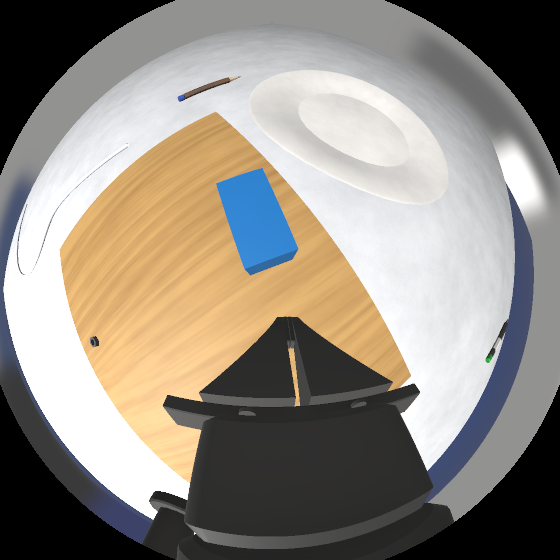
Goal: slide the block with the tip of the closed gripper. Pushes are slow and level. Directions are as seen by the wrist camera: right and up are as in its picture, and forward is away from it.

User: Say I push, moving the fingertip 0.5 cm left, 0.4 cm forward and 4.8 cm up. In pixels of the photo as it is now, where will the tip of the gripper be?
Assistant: (278, 243)

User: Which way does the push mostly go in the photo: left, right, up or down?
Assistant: up

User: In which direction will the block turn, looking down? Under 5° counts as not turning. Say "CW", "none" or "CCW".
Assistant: CCW

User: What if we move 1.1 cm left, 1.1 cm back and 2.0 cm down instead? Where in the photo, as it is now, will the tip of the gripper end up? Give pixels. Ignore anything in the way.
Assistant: (268, 357)

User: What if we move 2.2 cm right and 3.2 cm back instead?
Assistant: (337, 333)
